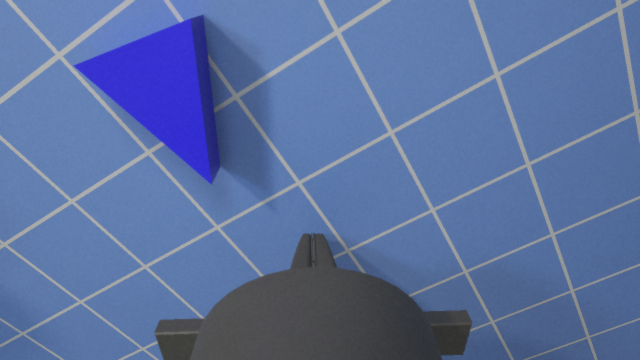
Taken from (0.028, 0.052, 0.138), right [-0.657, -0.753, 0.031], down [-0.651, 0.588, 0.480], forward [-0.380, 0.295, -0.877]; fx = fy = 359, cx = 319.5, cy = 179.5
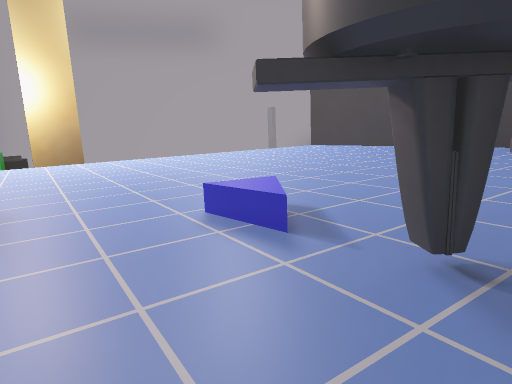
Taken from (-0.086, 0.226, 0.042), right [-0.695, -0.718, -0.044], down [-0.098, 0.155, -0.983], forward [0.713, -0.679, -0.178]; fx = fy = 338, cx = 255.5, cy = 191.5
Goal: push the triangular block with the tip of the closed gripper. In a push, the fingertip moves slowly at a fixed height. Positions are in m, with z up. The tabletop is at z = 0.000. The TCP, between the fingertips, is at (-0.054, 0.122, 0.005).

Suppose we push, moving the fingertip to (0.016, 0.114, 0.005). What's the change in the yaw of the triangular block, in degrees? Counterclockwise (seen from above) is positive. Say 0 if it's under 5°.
-16
